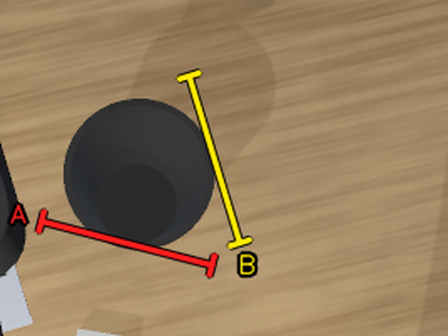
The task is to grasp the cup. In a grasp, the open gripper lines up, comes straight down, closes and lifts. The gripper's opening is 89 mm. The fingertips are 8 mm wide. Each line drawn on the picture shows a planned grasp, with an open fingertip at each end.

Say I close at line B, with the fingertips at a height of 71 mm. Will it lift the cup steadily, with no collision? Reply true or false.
false
